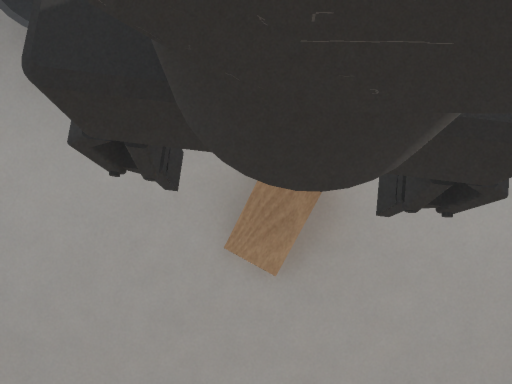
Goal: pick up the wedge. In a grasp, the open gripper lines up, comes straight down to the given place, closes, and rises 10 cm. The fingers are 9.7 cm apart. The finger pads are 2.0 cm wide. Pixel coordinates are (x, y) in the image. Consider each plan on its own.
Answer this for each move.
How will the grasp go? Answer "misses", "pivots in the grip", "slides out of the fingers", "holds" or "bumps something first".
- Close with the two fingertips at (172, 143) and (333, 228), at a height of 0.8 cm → holds
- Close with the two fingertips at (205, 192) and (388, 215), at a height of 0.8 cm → holds
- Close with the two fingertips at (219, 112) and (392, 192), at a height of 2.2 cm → holds
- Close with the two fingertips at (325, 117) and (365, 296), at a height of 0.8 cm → slides out of the fingers
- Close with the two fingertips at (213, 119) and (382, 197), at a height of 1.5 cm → holds
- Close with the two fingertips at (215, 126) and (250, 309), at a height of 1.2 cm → slides out of the fingers
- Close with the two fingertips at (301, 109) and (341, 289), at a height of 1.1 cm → slides out of the fingers
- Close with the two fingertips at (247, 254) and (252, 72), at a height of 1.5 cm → slides out of the fingers
